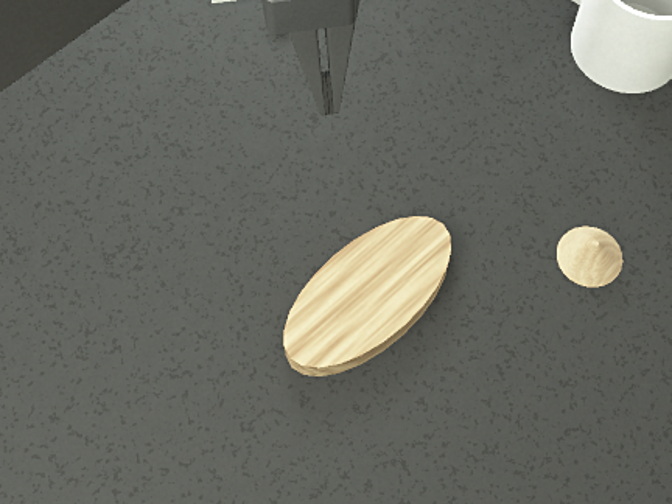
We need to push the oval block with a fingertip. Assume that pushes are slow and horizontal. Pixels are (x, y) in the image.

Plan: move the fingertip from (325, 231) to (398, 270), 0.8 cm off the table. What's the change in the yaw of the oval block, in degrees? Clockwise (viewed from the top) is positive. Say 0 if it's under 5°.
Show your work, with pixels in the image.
In the image, it goes mostly right.
The center of mass is at (368, 294).
The push's line passes above the center of mass.
Pushing right, above the center of mass, turns it clockwise.
Answer: 30
